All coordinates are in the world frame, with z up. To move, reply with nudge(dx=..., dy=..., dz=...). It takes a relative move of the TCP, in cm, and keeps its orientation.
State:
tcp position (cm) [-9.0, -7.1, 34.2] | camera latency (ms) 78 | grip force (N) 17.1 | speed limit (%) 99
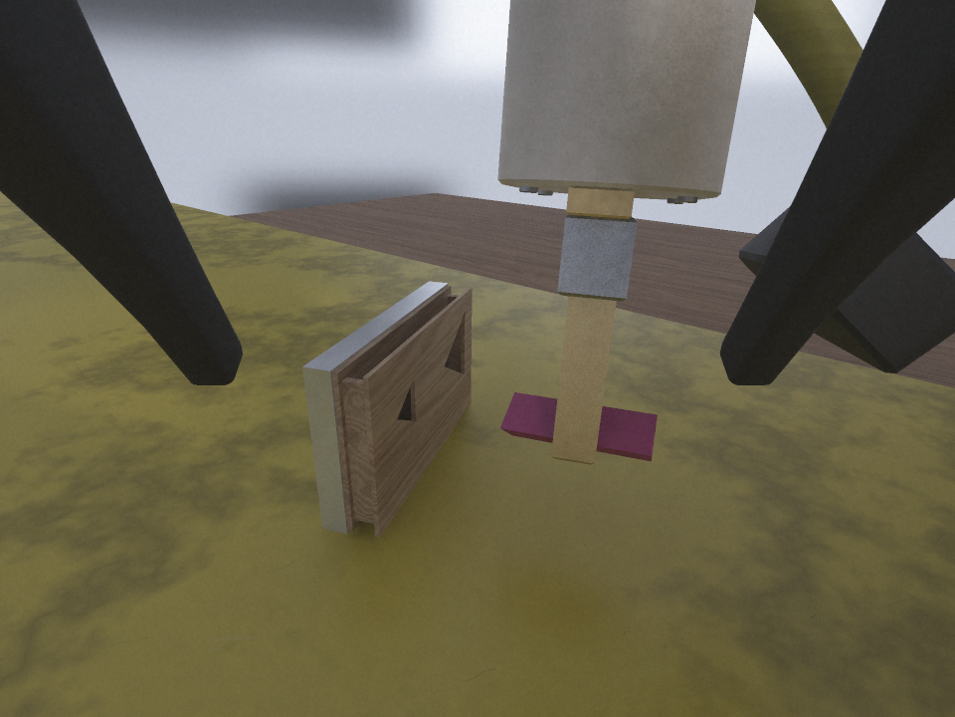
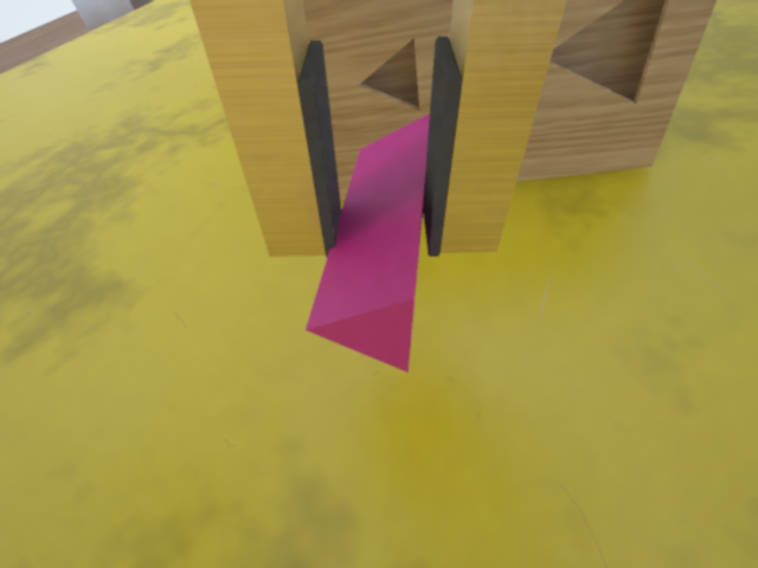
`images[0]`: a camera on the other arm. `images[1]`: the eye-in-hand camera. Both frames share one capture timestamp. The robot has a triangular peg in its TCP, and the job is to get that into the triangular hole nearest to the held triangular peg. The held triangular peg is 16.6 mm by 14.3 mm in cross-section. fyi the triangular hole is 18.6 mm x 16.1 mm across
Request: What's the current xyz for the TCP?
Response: [-9.0, -7.1, 34.2]
